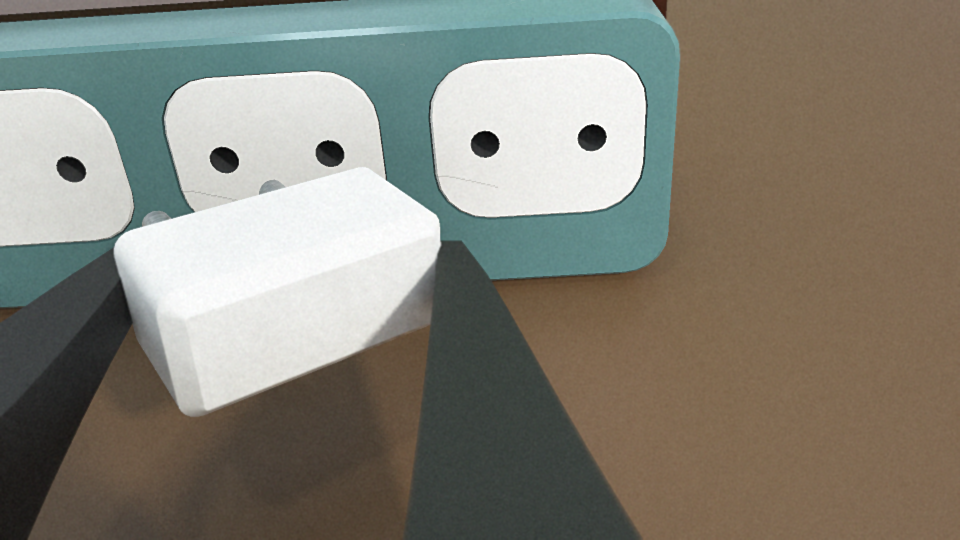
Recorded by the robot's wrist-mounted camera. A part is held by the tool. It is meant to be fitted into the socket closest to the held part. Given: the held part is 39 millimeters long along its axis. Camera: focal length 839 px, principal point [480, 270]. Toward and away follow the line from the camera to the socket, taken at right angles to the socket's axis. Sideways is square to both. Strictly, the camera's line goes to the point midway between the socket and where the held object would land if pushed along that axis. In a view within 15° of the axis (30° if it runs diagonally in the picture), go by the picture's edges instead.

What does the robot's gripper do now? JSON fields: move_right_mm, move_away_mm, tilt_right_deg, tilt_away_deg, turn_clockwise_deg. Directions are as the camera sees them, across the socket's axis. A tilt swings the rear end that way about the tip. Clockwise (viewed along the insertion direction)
{"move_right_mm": 5.4, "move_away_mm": -3.7, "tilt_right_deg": -29, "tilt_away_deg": 20, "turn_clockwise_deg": -3}
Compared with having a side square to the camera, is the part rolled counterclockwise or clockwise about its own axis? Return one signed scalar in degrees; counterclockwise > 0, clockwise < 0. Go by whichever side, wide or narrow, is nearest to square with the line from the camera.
-30
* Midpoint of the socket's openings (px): [277, 157]
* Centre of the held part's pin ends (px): [214, 206]
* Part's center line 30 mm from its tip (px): [294, 287]
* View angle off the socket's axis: 27°
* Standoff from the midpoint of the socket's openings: 18 mm
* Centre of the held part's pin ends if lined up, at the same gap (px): [255, 204]
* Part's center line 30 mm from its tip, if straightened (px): [155, 313]
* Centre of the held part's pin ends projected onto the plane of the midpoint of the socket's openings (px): [240, 159]
